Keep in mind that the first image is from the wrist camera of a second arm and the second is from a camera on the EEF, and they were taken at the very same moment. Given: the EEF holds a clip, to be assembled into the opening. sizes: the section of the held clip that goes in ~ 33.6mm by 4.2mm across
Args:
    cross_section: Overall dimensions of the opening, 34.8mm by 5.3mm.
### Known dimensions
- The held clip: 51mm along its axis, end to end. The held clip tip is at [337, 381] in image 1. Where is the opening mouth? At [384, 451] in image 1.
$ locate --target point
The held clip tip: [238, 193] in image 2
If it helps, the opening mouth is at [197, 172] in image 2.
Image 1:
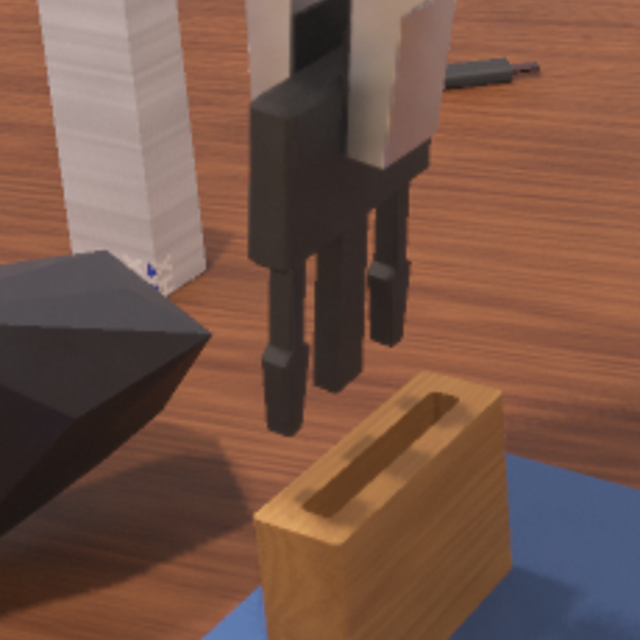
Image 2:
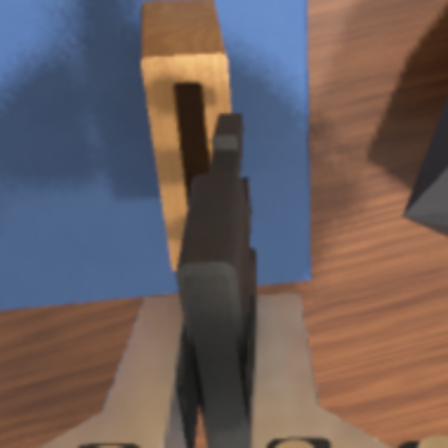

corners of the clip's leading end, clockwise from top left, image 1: [264, 428], [380, 329], [404, 337], [290, 438]
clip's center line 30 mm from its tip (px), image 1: [343, 195]
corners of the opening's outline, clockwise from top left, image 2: [171, 82], [202, 80], [219, 248], [192, 251]
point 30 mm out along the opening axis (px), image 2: [206, 260]
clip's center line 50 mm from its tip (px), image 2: [222, 381]
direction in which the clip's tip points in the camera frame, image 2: [-0.05, -0.65, 0.76]
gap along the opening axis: 10 mm
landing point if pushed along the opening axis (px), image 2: [234, 167]
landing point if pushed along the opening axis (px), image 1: [342, 440]

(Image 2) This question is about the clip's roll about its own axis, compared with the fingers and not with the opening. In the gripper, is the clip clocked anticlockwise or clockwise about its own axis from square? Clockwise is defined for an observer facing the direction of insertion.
anticlockwise

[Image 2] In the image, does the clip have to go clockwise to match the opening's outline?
Yes.

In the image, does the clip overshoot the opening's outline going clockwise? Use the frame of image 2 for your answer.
No.

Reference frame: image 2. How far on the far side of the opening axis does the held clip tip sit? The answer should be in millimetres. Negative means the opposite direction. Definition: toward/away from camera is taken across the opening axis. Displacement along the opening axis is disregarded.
0

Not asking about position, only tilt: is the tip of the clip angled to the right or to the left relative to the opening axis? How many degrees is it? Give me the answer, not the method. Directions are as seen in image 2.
right, 7.5°

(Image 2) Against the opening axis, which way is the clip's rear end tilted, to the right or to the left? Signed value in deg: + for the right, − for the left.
-7.5

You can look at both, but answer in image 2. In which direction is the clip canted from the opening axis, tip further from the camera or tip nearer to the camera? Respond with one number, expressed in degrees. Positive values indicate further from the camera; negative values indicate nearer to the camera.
0.3

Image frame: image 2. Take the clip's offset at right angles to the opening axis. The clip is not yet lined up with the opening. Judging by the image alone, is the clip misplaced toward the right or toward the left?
Toward the right

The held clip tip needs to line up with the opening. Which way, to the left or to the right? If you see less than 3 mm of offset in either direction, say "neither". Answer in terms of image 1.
right

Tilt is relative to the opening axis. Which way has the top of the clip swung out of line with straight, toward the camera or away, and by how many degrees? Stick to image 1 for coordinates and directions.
Toward the camera, 4.5°

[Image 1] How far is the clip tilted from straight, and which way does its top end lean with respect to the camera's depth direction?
4.5 degrees, top end toward the camera

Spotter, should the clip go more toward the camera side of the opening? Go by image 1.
Yes

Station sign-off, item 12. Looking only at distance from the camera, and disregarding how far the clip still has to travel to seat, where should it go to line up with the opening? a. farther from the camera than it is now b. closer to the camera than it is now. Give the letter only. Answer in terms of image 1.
b
